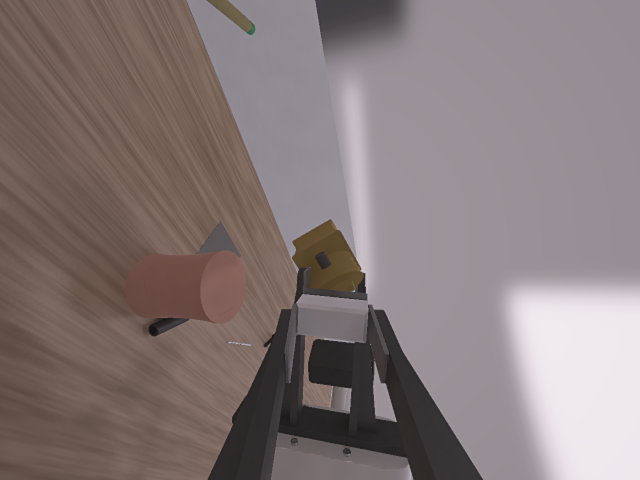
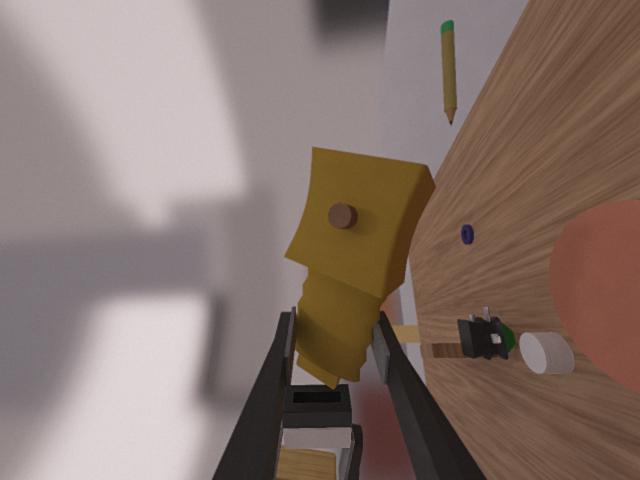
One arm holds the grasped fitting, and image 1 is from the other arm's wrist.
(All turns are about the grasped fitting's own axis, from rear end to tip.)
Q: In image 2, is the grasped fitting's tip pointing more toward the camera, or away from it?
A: away
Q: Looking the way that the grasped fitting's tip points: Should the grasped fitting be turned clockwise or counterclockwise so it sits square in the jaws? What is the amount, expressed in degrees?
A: 30.6 degrees counterclockwise
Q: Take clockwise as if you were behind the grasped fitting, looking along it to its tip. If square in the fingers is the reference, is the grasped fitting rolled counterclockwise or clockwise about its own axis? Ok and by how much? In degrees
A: 30.6 degrees clockwise
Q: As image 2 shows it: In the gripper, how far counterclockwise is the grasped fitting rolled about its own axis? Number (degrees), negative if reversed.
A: -30.6
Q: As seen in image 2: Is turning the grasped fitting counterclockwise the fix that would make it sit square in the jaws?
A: yes
